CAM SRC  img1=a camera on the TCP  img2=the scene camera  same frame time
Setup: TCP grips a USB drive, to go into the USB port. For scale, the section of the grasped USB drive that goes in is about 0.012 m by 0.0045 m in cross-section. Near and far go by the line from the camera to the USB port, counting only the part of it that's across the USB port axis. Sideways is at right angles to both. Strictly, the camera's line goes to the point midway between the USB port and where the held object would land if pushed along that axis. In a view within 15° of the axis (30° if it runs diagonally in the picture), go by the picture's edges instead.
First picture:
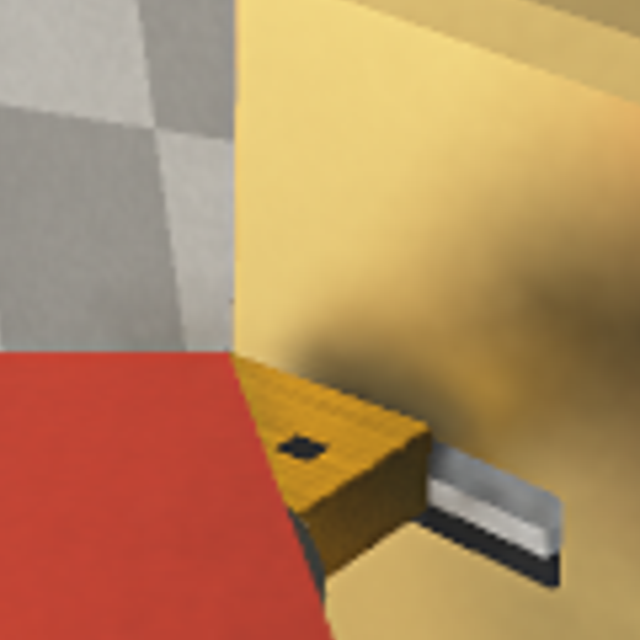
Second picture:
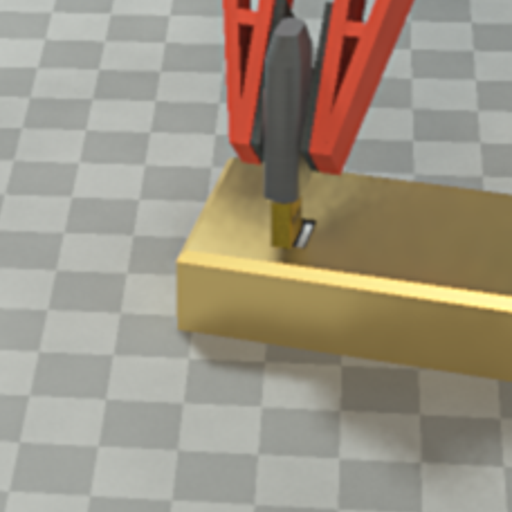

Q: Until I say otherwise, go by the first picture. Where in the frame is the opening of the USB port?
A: [455, 496]
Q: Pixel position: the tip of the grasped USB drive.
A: [325, 427]
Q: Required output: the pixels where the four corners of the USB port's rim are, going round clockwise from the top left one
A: [355, 403], [564, 499], [558, 593], [352, 493]
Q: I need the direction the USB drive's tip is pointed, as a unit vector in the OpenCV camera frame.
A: [0.62, -0.28, 0.73]
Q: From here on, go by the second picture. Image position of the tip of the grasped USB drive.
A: [285, 237]
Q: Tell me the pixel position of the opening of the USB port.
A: [300, 232]
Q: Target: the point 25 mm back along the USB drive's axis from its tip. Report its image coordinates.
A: [287, 134]
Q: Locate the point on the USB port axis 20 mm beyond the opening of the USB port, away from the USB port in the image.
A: [302, 155]
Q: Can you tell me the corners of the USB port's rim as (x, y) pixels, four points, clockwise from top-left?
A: [296, 217], [317, 219], [305, 248], [283, 245]
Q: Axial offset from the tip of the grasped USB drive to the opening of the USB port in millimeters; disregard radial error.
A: 2 mm
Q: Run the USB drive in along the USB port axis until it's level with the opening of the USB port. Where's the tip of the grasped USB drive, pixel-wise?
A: [285, 245]
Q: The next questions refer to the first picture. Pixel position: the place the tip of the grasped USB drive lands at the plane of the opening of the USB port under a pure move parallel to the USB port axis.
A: [355, 412]
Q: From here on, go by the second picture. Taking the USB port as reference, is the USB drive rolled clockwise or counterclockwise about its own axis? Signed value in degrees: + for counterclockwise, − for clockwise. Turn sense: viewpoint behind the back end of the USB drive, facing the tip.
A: 0
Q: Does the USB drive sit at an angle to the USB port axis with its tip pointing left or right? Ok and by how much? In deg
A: 0°
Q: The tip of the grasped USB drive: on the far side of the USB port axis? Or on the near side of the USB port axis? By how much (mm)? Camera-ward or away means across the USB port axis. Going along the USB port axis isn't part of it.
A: 6 mm to the near side
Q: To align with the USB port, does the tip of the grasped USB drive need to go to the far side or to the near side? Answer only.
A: Far side
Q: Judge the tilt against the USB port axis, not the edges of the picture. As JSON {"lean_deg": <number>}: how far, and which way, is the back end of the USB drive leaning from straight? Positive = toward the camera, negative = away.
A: {"lean_deg": -7}
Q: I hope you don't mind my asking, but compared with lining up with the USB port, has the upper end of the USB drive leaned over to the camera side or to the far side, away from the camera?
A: Far side
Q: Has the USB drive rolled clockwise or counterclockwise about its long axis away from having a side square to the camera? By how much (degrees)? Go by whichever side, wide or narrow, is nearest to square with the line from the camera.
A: 12° clockwise
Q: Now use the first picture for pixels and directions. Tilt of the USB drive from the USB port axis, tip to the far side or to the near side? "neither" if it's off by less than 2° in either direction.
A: Far side
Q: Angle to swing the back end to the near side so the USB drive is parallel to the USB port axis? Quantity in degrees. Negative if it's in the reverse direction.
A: -6
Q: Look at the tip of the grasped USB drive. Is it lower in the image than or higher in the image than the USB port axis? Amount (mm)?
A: 6 mm higher
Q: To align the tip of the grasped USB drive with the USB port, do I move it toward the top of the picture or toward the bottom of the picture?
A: Down
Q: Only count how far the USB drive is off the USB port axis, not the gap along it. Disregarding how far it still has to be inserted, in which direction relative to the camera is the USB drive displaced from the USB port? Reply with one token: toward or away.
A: away
